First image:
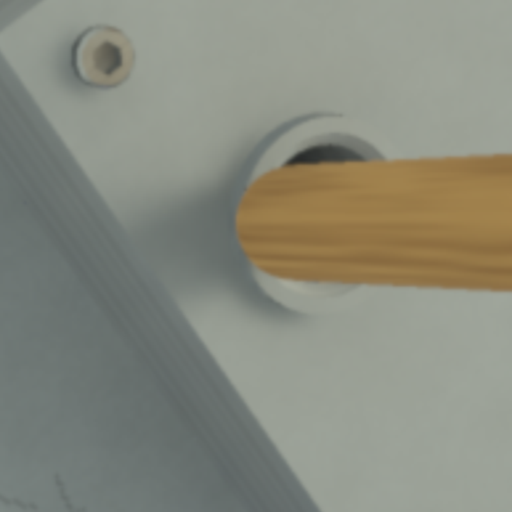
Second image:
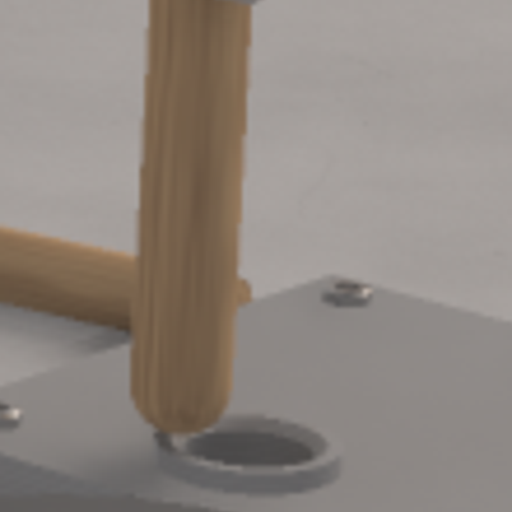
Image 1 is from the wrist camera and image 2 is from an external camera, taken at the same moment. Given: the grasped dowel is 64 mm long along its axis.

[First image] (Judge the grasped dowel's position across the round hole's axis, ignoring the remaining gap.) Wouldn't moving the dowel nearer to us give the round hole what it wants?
No
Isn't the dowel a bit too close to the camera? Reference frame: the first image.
Yes
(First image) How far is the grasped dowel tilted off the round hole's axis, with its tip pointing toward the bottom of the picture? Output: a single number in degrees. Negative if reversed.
10
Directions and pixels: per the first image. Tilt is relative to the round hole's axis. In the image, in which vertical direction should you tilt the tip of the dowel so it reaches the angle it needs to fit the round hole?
Up
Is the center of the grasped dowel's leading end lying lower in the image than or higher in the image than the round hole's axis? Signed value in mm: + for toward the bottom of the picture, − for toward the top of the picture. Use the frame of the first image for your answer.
2
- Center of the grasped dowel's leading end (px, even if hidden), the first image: (265, 222)
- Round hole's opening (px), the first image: (329, 216)
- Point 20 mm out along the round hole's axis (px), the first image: (485, 269)
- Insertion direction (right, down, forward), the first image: [-0.49, -0.17, 0.86]
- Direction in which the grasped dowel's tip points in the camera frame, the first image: [-0.54, 0.00, 0.84]
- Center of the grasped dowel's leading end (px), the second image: (178, 433)
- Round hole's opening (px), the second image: (248, 441)
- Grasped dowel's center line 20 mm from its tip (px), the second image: (191, 180)
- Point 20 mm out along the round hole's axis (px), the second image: (261, 196)
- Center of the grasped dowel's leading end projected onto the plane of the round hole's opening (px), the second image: (177, 444)
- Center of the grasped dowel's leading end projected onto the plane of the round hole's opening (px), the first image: (259, 220)
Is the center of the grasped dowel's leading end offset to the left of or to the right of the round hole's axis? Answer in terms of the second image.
Left
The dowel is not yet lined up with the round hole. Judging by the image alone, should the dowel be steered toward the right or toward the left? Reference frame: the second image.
Toward the right
